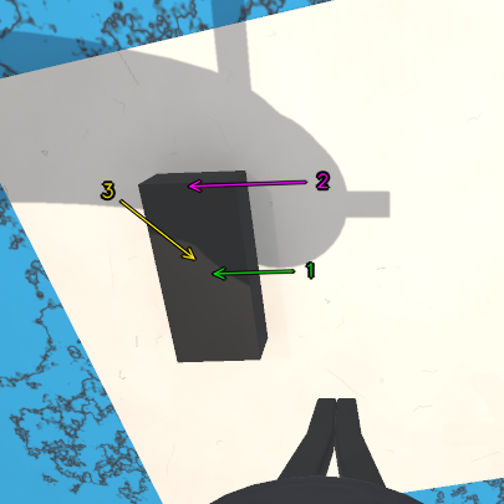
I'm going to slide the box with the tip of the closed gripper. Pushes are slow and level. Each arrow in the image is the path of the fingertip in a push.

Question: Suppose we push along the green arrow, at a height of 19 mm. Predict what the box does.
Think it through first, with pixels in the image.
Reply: The push goes from (293, 271) to (214, 273).
In the image, it goes mostly left.
The center of mass is at (210, 269). Projected to the push's height, it's at (206, 274).
The push's line passes through the center of mass.
Pushing left, through the center of mass, slides it with almost no turn.
Answer: It slides along with almost no turn.
